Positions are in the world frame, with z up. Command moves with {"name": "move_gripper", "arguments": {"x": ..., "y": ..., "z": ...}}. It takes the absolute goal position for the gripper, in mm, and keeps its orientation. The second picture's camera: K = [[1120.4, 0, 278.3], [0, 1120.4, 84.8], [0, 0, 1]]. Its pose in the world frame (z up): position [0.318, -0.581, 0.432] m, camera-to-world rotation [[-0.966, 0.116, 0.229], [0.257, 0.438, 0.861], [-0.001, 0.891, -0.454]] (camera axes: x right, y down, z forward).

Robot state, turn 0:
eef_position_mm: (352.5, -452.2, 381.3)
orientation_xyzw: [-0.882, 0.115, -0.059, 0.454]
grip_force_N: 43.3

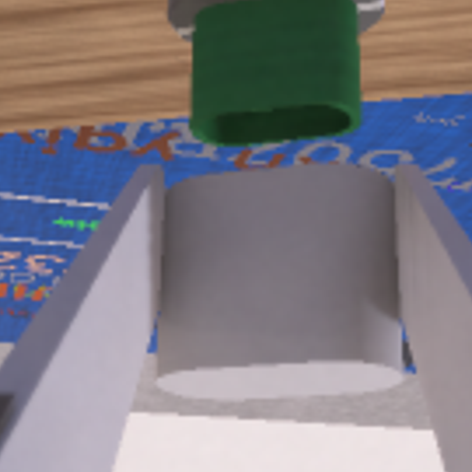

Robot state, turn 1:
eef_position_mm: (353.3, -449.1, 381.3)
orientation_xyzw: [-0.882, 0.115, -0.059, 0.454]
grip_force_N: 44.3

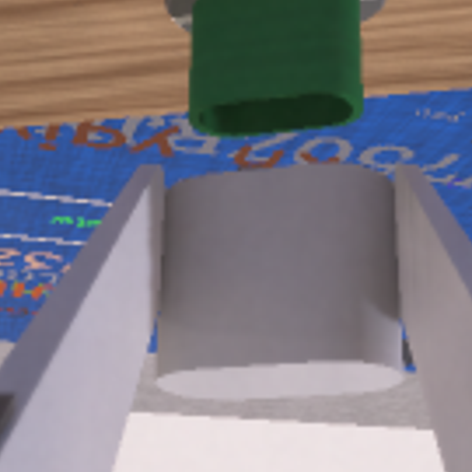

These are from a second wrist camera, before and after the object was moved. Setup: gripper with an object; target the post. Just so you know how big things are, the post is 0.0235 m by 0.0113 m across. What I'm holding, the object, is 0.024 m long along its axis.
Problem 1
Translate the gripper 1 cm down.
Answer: {"name": "move_gripper", "arguments": {"x": 353.3, "y": -449.1, "z": 371.3}}

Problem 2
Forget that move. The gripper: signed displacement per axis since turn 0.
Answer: (0.8, 3.1, 0.0)

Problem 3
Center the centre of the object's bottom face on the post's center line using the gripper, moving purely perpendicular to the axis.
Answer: {"name": "move_gripper", "arguments": {"x": 353.8, "y": -448.9, "z": 381.3}}
